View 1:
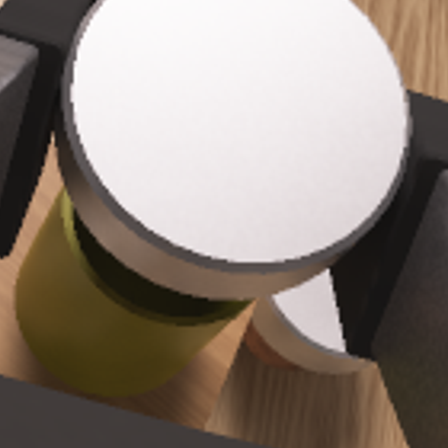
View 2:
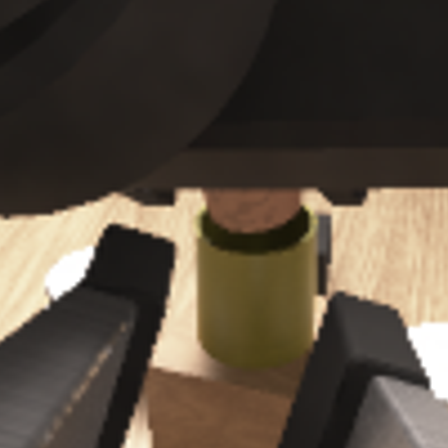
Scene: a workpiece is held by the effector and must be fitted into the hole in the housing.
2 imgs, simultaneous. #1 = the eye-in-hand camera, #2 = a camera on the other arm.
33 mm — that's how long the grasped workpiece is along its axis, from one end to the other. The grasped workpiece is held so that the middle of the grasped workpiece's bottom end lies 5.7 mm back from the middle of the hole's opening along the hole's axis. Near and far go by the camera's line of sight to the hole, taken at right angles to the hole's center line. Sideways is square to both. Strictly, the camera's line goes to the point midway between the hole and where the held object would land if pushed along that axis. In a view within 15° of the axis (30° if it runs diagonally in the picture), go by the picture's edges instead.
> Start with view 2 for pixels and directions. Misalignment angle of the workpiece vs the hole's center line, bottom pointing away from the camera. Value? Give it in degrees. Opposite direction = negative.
+6

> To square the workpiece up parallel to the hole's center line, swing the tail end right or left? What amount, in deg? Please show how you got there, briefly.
Bottom at (255, 202)
10 mm back along its center line: (250, 170)
If it were straight, that would be at (255, 167)
The difference has a component of 5.1 px left
At about 4.0 px/mm, that's 5.1 / 4.0 = 1.3 mm
Its tail end leans asin(1.3 / 10) = 7° that way, so its bottom points right
Answer: right, 7°

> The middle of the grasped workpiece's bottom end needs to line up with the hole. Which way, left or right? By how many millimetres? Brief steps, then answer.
Bottom at (255, 202), hole at (255, 221)
Gap along the axis ≈ 5.7 mm
Pushed straight in, it lands at (255, 221)
Its miss has a component of 0.4 px right
Scale that way ≈ 3.89 px/mm
Offset = 0.4 / 3.89 = 0.1 mm
Answer: left, 0.1 mm

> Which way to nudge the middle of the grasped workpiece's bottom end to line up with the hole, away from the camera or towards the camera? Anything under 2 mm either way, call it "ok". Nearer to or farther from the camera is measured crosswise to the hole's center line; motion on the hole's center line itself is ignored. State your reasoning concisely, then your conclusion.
View 2: bottom at (255, 202), hole at (255, 221)
View 1: bottom at (187, 200), hole at (174, 218)
Let g be the gap along the axis, d the offset away from view 2's camera, and s the offset to the right in view 2
s ≈ 0.1 mm
In view 2 it looks 5.0 mm out along the axis: 0.85 g + 0.52 d = 5.0
In view 1 it looks 0.0 mm across the axis (right is positive): -0.51 d + 0.86 s = 0.0
Solving: g = 5.8 mm, d = 0.2 mm
Answer: ok
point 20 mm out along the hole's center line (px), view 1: (222, 154)
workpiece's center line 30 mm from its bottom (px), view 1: (236, 110)
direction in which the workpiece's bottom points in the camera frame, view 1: [-0.24, 0.49, 0.84]
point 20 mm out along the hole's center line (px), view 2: (254, 152)
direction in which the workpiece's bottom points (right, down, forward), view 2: [0.13, 0.78, 0.61]
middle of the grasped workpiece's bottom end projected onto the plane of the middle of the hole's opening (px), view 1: (174, 217)
